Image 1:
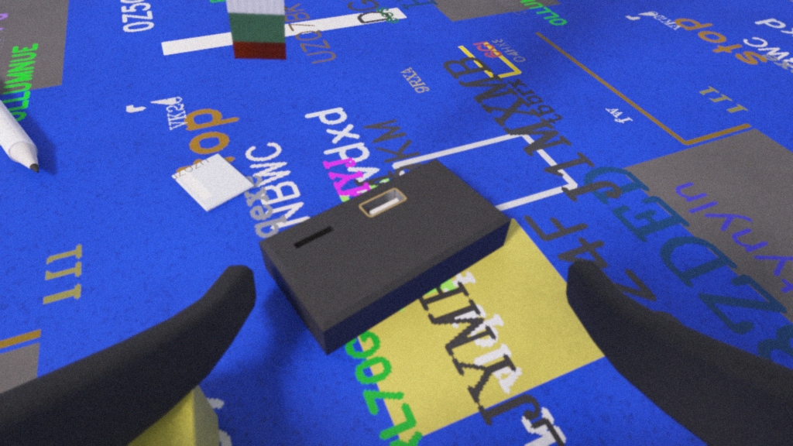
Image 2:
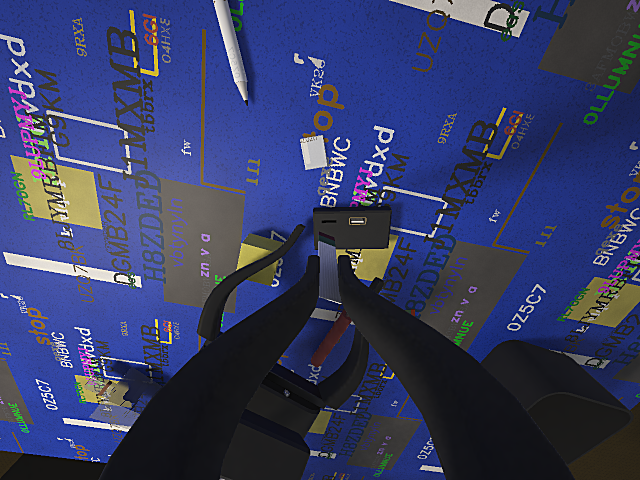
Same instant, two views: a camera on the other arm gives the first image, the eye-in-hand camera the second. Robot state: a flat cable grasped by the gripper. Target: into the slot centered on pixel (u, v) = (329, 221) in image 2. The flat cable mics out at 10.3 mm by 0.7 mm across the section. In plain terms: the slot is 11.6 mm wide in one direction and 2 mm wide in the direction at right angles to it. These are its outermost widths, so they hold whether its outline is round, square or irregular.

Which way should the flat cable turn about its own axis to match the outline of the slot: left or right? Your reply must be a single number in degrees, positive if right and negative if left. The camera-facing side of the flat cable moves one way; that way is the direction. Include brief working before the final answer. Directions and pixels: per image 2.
Across its tip, its midline runs from (318, 231) to (334, 237)
Matched to the slot, that would run from (317, 235) to (335, 234)
So it's rolled about 27° right
Answer: -27
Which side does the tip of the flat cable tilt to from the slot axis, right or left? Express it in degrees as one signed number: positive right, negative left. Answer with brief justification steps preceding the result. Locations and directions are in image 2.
Tip at (326, 234)
50 mm back along its center line: (330, 298)
If it were straight, that would be at (327, 283)
The difference has a component of 2.2 px right
At about 2.42 px/mm, that's 2.2 / 2.42 = 0.9 mm
Its back end leans asin(0.9 / 50) = 1° that way, so its tip points left
Answer: -1
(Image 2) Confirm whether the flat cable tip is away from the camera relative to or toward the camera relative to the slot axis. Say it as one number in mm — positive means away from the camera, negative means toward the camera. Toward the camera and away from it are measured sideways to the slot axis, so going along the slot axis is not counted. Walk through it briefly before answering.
Image 2: tip at (326, 234), slot at (329, 221)
Image 1: tip at (260, 58), slot at (314, 236)
Let g be the gap along the axis, d the offset away from image 2's camera, and s the offset to the right in image 2
s ≈ -2.1 mm
In image 2 it looks 7.8 mm out along the axis: 0.34 g + 0.94 d + 0.02 s = 7.8
In image 1 it looks 37.8 mm out along the axis: 0.67 g - 0.67 d + 0.32 s = 37.8
Solving: g = 48.3 mm, d = -9.1 mm
Answer: -9.1
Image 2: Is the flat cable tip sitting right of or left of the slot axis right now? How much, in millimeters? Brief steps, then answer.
Tip at (326, 234), slot at (329, 221)
Gap along the axis ≈ 48.2 mm
Pushed straight in, it lands at (326, 210)
Its miss has a component of 2.6 px left
Scale that way ≈ 1.25 px/mm
Offset = 2.6 / 1.25 = 2.1 mm
Answer: Left, 2.1 mm
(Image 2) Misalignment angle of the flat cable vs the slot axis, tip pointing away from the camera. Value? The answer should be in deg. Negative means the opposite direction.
-9
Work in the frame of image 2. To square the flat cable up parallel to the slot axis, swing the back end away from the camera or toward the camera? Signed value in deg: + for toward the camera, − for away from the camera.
9
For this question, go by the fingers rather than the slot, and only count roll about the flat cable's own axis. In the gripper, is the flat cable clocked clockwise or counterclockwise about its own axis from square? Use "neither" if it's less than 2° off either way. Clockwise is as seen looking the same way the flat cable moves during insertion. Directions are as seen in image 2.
Clockwise
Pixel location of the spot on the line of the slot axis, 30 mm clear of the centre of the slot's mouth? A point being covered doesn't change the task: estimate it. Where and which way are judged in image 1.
(301, 147)
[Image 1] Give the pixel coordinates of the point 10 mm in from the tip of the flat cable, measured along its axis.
(256, 12)
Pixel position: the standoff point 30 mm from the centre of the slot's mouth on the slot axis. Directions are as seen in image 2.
(329, 236)
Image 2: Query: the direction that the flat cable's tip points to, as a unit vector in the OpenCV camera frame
[-0.02, -0.54, 0.84]
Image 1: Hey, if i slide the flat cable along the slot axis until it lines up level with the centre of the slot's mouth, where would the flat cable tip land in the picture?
(290, 219)
